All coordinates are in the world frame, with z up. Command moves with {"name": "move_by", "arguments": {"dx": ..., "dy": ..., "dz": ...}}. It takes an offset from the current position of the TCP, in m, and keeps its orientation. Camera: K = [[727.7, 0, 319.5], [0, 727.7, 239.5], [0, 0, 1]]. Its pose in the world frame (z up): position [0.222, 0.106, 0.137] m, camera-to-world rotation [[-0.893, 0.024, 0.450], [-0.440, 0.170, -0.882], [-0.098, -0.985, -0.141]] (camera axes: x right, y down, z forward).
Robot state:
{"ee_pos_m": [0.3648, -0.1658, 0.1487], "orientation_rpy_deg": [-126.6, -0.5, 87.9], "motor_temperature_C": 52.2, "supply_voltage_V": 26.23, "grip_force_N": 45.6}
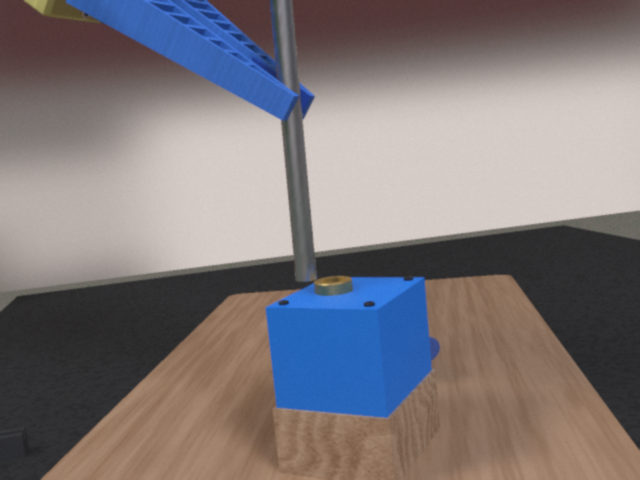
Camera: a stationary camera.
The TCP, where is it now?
[0.3648, -0.1658, 0.1487]
